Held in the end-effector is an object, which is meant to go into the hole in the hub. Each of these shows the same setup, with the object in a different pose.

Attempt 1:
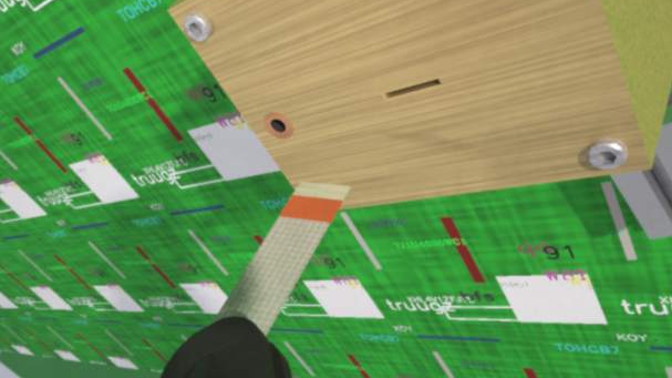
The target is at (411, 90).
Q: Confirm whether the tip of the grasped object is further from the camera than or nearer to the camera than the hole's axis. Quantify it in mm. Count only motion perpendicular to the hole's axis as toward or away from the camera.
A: 13.4 mm further

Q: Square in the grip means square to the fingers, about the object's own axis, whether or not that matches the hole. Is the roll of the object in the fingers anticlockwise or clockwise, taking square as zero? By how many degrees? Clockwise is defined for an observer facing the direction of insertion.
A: 17.6° clockwise

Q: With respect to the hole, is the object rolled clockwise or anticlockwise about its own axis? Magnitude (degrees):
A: 16.9° clockwise
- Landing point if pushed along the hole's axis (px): (360, 122)
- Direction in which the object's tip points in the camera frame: [0.47, -0.74, 0.48]
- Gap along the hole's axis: 18.7 mm

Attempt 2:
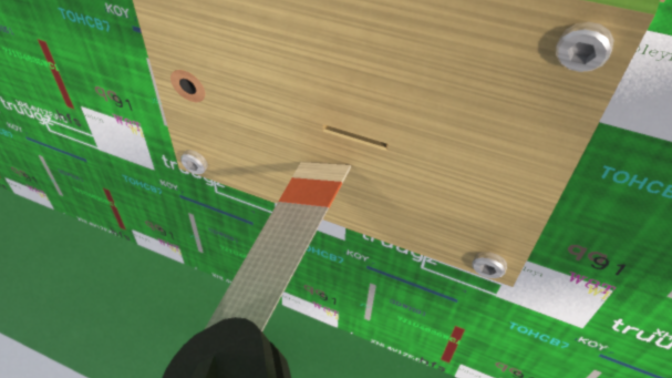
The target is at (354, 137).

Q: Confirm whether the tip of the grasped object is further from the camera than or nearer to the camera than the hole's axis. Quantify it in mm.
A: 10.4 mm further

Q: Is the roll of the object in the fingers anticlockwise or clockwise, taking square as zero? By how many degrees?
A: 14.0° clockwise

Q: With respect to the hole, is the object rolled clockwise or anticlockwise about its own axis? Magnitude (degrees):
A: 20.4° anticlockwise
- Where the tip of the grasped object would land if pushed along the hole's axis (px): (325, 163)
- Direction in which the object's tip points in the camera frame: [0.47, -0.81, 0.36]
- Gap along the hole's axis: 0.2 mm

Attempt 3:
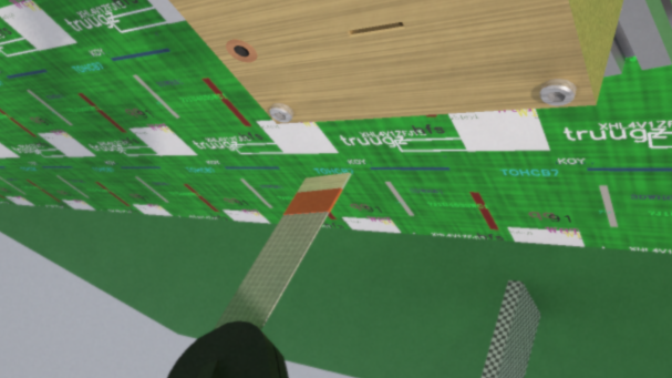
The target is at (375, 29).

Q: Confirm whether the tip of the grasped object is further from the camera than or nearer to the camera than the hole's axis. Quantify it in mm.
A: 7.2 mm further

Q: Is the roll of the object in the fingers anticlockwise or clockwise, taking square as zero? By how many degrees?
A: 2.1° clockwise

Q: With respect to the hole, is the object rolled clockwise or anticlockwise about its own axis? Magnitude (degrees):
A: 7.4° anticlockwise
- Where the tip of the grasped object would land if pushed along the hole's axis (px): (372, 54)
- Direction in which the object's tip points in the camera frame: [0.48, -0.77, 0.42]
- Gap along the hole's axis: 28.6 mm
